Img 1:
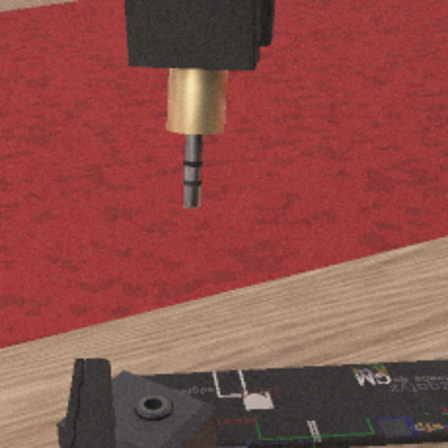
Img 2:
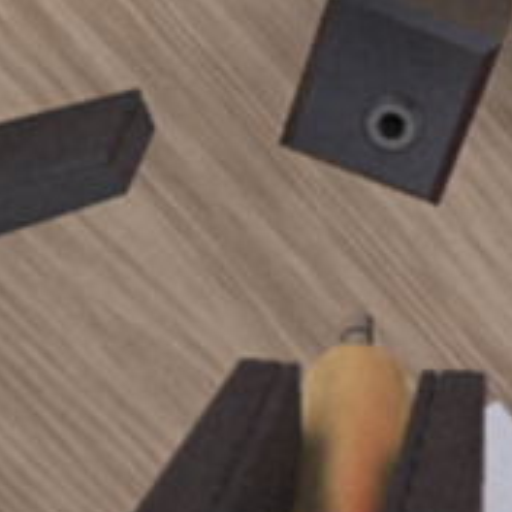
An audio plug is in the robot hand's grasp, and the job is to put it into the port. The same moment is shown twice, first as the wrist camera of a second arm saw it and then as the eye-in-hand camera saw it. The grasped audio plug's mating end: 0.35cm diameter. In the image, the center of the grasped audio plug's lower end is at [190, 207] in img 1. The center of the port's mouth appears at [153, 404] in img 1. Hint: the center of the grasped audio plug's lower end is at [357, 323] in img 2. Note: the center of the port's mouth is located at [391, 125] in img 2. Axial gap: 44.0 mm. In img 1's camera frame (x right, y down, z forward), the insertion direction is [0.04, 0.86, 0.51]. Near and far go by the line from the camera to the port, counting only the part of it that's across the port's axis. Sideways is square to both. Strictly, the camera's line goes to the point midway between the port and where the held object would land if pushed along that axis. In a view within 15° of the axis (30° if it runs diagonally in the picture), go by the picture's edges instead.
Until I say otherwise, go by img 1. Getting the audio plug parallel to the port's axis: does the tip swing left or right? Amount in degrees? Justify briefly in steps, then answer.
Tip at [190, 207]
20 mm back along its center line: [197, 94]
If it were straight, that would be at [191, 98]
The difference has a component of 6.4 px right
At about 5.85 px/mm, that's 6.4 / 5.85 = 1.1 mm
Its rear end leans asin(1.1 / 20) = 3° that way, so its tip points left
Answer: Right, 3 deg
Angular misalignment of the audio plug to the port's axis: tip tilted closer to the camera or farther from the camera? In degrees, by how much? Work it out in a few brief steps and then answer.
If it were straight, the audio plug would be seen about 66° from end-on
It's seen about 75° from end-on
Its rear end leans 75 - 66 = 9° farther from the camera, so its tip points closer to the camera
Answer: Closer, 9 deg
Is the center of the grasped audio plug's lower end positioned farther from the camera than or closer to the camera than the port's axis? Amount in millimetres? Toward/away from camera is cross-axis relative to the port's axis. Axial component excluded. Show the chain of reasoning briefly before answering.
Img 1: tip at [190, 207], port at [153, 404]
Img 2: tip at [357, 323], port at [391, 125]
Let g be the gap along the axis, d the offset away from img 1's camera, and s the offset to the right in img 1
s ≈ 7.7 mm
In img 1 it looks 35.5 mm out along the axis: 0.79 g + 0.61 d - 0.02 s = 35.5
In img 2 it looks 20.7 mm out along the axis: 0.36 g - 0.58 d + 0.73 s = 20.7
Solving: g = 44.1 mm, d = 1.4 mm
Answer: Farther, 1.4 mm
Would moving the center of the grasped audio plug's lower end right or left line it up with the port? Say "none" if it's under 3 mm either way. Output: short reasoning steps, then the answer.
Tip at [190, 207], port at [153, 404]
Gap along the axis ≈ 44.0 mm
Pushed straight in, it lands at [190, 400]
Its miss has a component of 36.8 px right
Scale that way ≈ 4.77 px/mm
Offset = 36.8 / 4.77 = 7.7 mm
Answer: Left
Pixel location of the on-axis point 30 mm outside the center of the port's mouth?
[150, 278]
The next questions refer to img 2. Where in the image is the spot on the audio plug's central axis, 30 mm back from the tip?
[353, 477]
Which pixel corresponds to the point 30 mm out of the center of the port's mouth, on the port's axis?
[350, 211]
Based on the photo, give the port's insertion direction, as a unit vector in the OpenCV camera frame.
[0.01, -0.42, 0.91]
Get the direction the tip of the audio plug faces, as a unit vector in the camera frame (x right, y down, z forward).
[-0.14, -0.43, 0.89]
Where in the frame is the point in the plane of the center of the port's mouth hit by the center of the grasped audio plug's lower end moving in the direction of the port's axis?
[415, 177]
